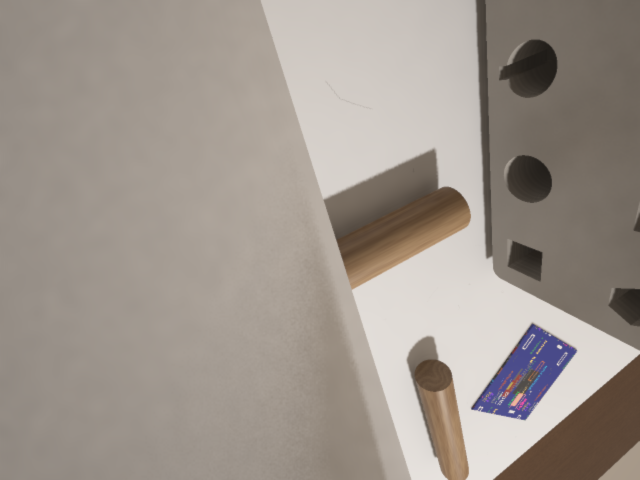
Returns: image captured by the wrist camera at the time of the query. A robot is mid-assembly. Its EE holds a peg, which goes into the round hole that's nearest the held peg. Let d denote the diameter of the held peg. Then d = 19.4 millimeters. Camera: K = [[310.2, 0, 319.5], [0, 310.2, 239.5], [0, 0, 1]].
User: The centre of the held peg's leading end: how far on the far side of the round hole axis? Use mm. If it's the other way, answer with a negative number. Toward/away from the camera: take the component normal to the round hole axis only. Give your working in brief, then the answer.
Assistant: Tip at x=452, y=208, round hole at x=526, y=179
Gap along the axis ≈ 26.7 mm
Pushed straight in, it lands at x=499, y=183
Its miss has a component of 24.4 px to the far side
Scale that way ≈ 2.02 px/mm
Offset = 24.4 / 2.02 = 12.1 mm
So: 12.1
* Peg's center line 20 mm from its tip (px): x=413, y=228
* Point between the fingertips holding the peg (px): x=319, y=263
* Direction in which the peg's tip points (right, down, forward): [0.87, -0.43, 0.22]
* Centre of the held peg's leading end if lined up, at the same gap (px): x=474, y=206
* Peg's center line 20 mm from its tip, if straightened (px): x=413, y=228
